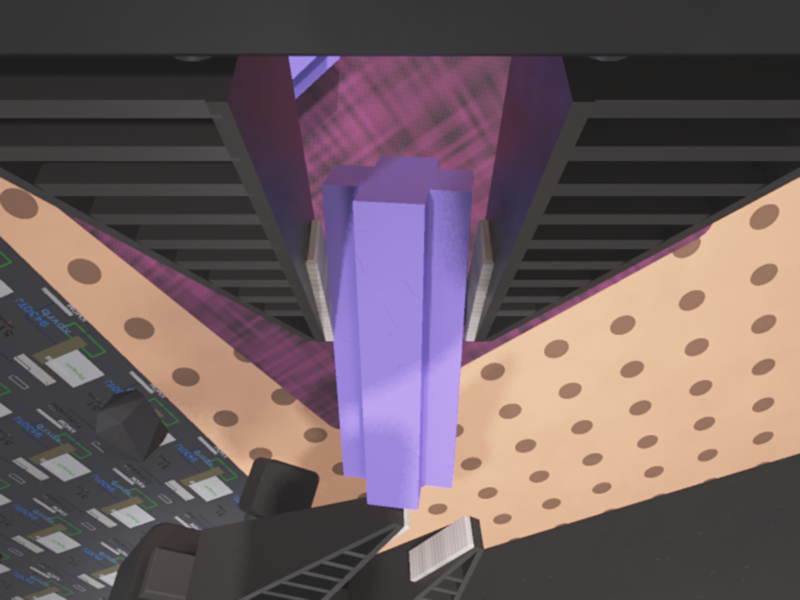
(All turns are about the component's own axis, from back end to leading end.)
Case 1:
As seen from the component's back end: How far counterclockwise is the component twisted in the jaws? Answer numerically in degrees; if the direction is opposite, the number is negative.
-8
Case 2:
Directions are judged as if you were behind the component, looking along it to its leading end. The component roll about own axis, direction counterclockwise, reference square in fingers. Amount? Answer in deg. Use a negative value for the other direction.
-8
